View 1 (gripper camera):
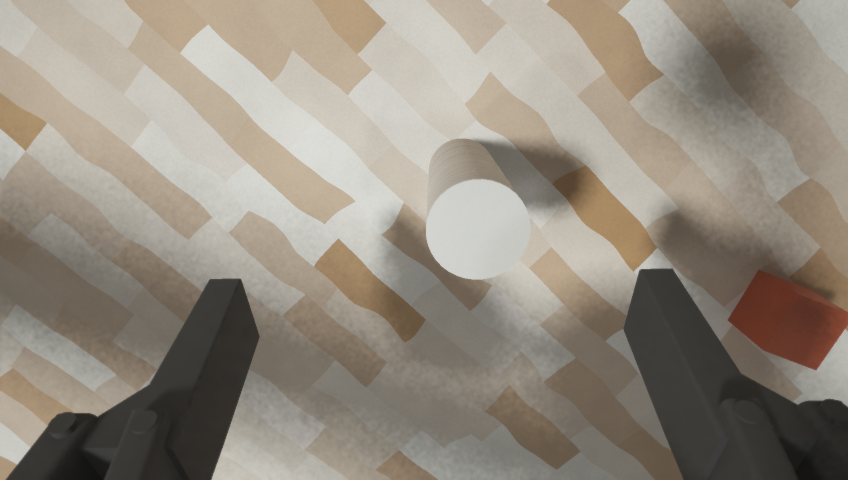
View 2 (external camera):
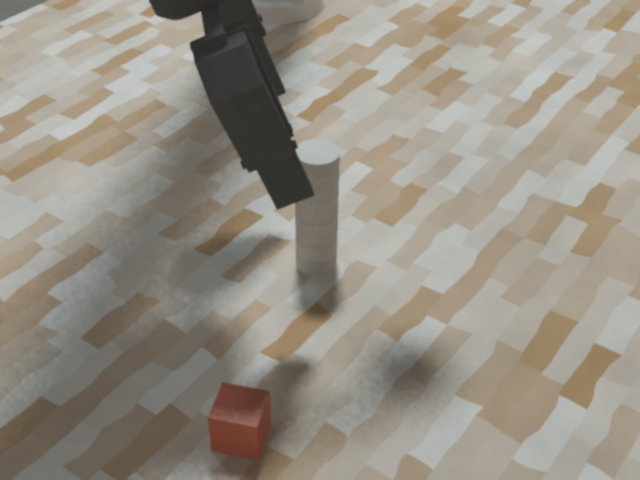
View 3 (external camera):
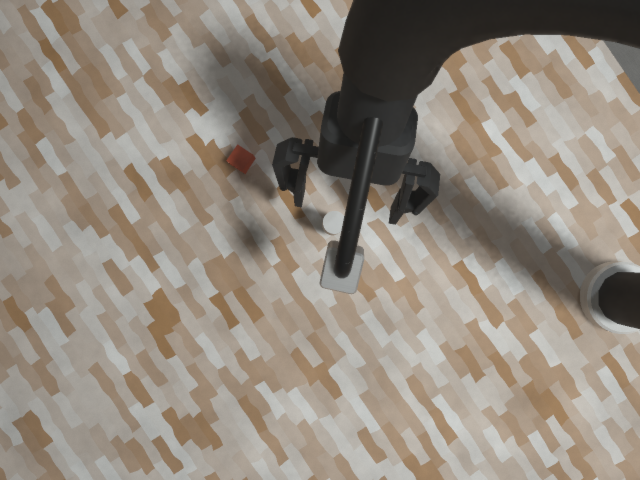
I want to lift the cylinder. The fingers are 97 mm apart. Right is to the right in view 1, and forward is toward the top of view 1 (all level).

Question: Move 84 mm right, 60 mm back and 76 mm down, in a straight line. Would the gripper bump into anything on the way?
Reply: Yes.
